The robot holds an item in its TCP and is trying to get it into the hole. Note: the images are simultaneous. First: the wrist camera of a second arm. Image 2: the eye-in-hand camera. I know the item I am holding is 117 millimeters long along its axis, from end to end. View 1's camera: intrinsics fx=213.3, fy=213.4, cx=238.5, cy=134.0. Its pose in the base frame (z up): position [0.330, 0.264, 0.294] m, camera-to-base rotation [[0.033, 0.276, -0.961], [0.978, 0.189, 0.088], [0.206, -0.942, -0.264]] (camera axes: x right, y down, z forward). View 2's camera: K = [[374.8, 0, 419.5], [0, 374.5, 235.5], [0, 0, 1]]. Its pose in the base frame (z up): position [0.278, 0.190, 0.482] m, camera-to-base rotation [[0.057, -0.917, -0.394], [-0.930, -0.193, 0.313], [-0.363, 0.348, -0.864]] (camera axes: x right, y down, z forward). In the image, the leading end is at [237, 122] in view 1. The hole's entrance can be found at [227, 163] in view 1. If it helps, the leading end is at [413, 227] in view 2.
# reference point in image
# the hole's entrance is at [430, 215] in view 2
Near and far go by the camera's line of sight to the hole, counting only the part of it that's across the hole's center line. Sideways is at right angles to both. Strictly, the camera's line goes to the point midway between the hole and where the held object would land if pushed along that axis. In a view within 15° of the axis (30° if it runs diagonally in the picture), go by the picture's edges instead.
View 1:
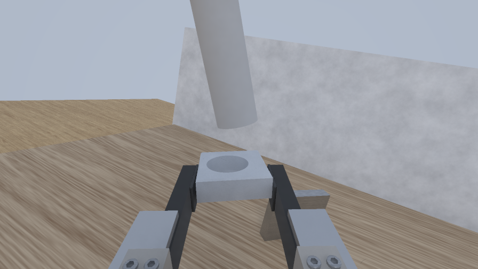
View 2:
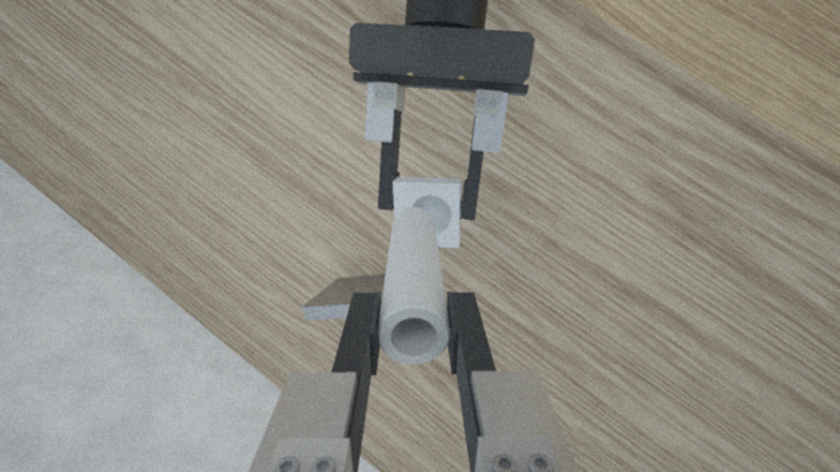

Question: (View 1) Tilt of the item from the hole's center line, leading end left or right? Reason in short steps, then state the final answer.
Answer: Leading end at [237, 122]
50 mm back along its center line: [223, 47]
If it were straight, that would be at [236, 46]
The difference has a component of 13.8 px left
At about 1.57 px/mm, that's 13.8 / 1.57 = 8.8 mm
Its rear end leans asin(8.8 / 50) = 10° that way, so its leading end points right
Answer: right
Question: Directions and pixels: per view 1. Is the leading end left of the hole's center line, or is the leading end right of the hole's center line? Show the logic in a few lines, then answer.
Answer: Leading end at [237, 122], hole at [227, 163]
Gap along the axis ≈ 31.5 mm
Pushed straight in, it lands at [237, 163]
Its miss has a component of 10.1 px right
Scale that way ≈ 1.34 px/mm
Offset = 10.1 / 1.34 = 7.5 mm
Answer: right
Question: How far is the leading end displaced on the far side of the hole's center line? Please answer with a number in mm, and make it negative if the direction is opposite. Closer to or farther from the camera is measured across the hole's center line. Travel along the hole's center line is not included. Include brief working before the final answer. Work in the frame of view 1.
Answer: View 1: leading end at [237, 122], hole at [227, 163]
View 2: leading end at [413, 227], hole at [430, 215]
Let g be the gap along the axis, d the offset away from view 1's camera, and s the offset to the right in view 1
s ≈ 7.6 mm
In view 1 it looks 28.1 mm out along the axis: 0.92 g + 0.4 d - 0.01 s = 28.1
In view 2 it looks 11.8 mm out along the axis: 0.36 g + 0.89 d + 0.27 s = 11.8
Solving: g = 31.4 mm, d = -1.7 mm
Answer: -1.7
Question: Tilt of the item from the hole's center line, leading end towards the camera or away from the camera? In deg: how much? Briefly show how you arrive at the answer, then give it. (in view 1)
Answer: If it were straight, the item would be seen about 77° from end-on
It's seen about 77° from end-on
Its rear end leans 77 - 77 = 0°
Answer: 0°
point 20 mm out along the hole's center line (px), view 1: [227, 137]
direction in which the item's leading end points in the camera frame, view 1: [0.18, 0.94, 0.28]
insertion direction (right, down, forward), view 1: [0.00, 0.96, 0.28]
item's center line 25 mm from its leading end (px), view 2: [413, 242]
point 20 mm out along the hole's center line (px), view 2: [427, 224]
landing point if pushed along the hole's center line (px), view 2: [421, 212]
